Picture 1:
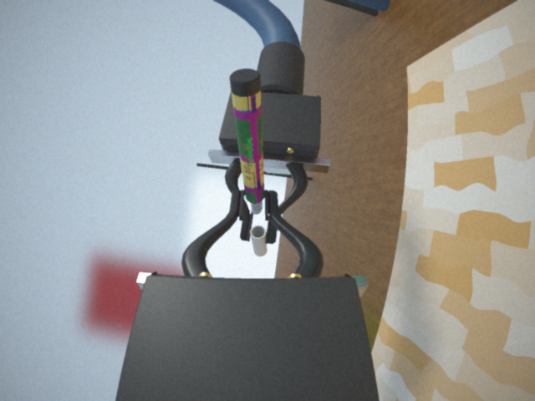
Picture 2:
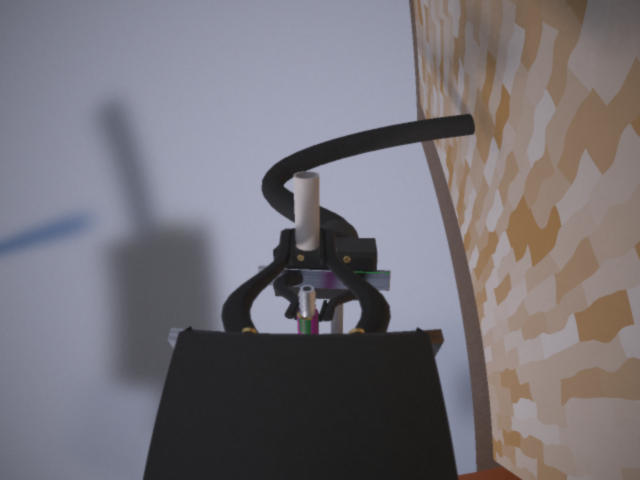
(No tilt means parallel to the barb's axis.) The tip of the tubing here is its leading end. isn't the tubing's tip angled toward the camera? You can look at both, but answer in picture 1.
yes

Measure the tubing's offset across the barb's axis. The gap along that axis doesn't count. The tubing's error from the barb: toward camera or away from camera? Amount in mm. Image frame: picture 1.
Toward camera, 3.5 mm.

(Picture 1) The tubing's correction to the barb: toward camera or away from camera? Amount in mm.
Away from camera, 3.5 mm.

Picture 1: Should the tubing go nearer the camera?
No
